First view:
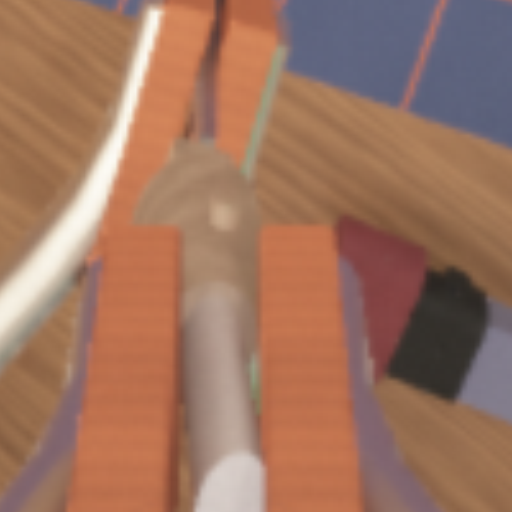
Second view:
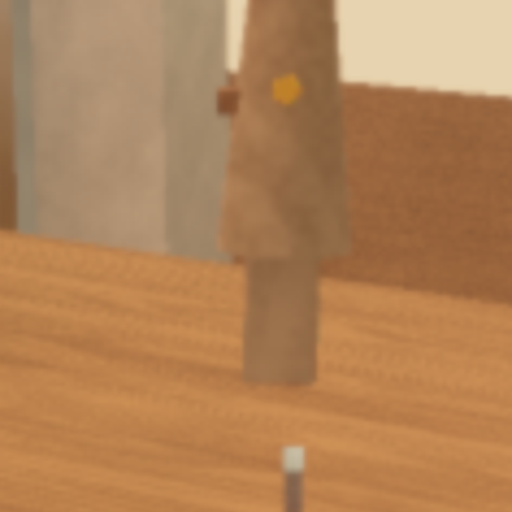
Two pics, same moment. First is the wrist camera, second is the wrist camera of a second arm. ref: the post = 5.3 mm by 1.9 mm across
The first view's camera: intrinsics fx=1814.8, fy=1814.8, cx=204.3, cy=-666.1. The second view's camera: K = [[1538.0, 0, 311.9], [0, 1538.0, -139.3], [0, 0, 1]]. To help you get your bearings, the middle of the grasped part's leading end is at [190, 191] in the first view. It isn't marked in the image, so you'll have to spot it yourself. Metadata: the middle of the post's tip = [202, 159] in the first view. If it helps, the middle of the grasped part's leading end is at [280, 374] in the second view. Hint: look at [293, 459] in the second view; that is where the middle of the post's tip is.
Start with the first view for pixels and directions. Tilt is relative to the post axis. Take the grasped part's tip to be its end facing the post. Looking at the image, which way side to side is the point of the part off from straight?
Left
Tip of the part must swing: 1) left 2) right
2
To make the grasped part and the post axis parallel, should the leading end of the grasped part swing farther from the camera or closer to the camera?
Closer
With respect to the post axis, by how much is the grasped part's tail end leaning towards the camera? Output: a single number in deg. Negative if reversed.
9
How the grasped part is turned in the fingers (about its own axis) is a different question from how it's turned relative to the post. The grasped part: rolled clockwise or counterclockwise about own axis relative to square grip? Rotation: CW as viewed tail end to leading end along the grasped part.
Clockwise
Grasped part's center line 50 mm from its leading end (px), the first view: [217, 393]
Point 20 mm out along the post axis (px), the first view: [198, 249]
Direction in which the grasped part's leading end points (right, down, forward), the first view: [-0.05, 0.13, 0.99]
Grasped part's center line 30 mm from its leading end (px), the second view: [289, 62]
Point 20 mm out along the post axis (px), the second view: [293, 255]
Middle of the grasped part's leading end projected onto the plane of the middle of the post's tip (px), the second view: [280, 459]
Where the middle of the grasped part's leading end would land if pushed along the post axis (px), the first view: [192, 156]
